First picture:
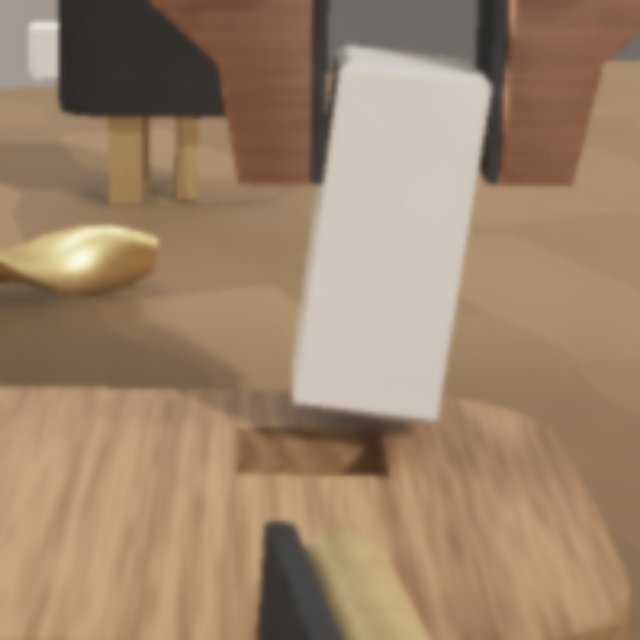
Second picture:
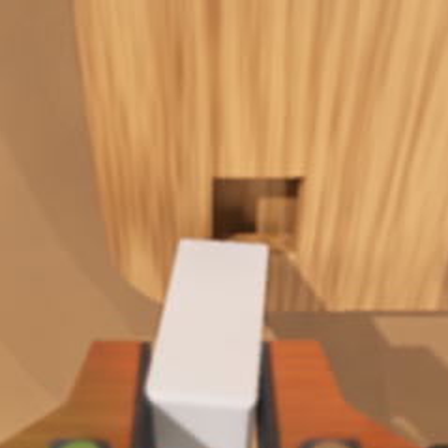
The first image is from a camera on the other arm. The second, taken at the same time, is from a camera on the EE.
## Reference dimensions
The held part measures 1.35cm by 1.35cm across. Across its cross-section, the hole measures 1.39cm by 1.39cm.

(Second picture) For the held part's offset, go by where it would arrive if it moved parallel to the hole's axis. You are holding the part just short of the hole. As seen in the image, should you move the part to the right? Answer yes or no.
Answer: Yes

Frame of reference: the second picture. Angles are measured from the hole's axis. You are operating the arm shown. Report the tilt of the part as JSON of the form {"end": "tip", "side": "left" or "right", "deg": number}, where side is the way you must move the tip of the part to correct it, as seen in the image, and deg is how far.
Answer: {"end": "tip", "side": "left", "deg": 6}

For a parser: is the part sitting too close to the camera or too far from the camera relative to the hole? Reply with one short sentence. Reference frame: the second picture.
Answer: It is too far from the camera.
